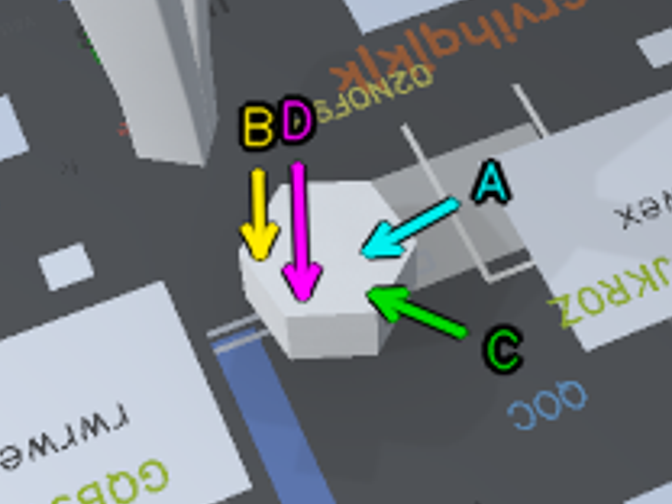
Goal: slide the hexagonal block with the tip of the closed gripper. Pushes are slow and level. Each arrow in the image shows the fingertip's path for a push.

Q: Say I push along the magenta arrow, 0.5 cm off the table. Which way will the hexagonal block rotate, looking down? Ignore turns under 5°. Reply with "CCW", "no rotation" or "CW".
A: CCW

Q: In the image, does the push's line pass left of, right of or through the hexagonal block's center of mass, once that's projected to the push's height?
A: Left of it

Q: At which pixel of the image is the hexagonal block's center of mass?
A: (329, 269)

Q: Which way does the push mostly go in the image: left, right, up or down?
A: down

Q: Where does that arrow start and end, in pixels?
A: From (297, 167) to (302, 294)
